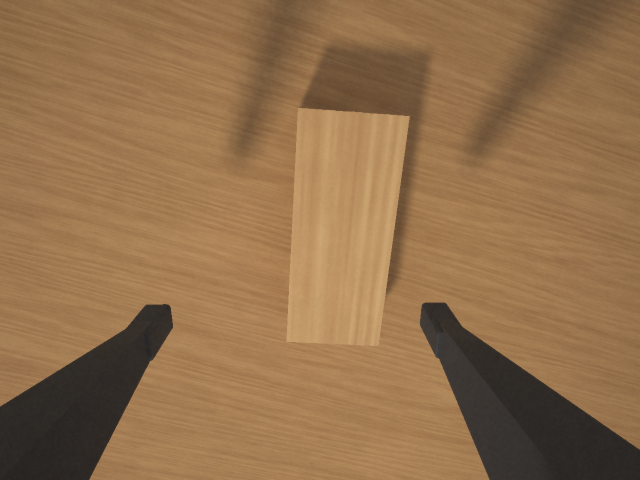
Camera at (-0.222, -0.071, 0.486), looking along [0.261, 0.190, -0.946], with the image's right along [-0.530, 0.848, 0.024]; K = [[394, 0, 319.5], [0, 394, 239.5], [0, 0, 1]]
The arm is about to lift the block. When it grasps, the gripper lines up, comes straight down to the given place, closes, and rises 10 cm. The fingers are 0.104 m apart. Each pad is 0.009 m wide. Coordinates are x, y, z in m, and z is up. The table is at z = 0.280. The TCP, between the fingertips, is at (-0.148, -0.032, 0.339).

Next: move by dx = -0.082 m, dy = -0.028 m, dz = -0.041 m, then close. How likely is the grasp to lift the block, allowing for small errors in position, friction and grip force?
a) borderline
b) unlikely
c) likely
a

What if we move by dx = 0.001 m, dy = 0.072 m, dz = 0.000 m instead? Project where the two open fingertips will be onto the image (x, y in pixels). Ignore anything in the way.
(317, 391) and (544, 389)

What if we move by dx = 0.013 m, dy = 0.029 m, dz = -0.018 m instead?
(228, 345) and (442, 343)
